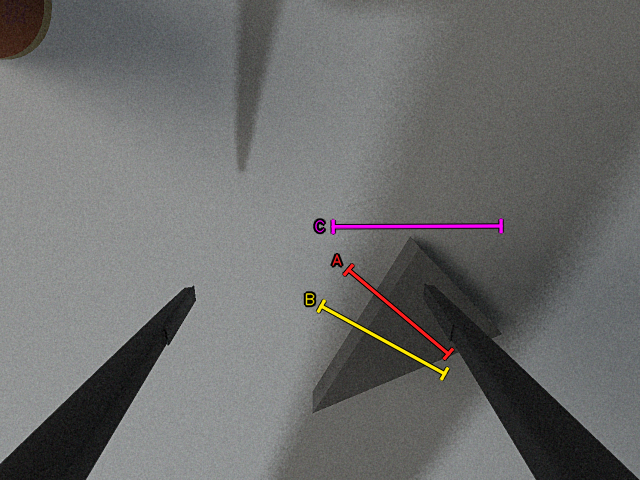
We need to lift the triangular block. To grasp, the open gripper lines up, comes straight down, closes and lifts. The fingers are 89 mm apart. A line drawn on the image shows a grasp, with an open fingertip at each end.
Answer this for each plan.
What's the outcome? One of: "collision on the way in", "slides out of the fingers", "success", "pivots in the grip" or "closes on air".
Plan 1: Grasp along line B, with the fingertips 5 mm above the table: success
